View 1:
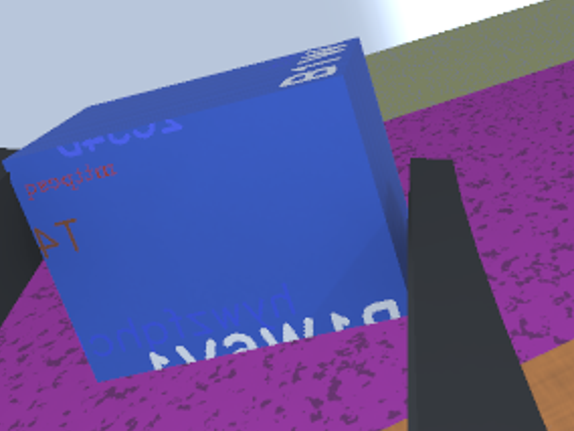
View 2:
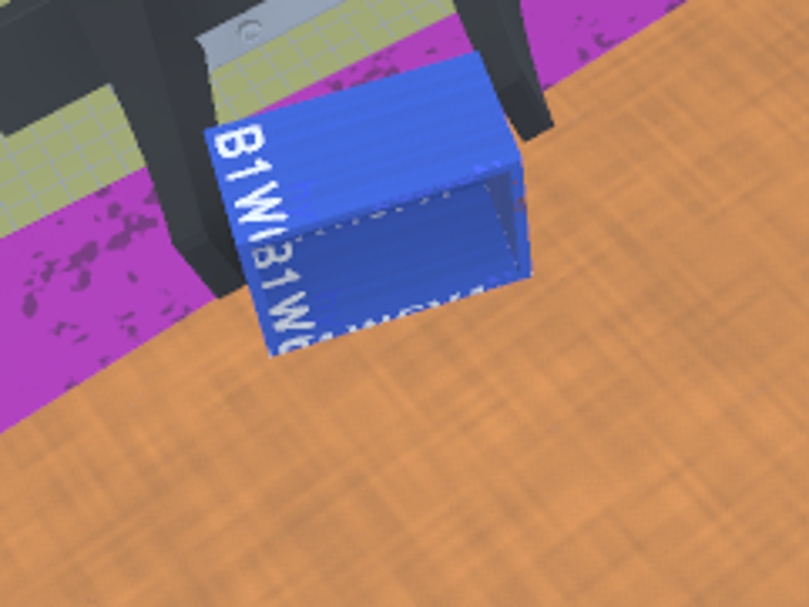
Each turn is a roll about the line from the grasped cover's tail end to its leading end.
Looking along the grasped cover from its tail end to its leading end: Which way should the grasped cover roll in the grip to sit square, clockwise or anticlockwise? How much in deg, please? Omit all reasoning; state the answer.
16 deg clockwise
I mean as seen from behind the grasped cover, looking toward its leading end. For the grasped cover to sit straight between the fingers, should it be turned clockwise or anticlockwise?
clockwise
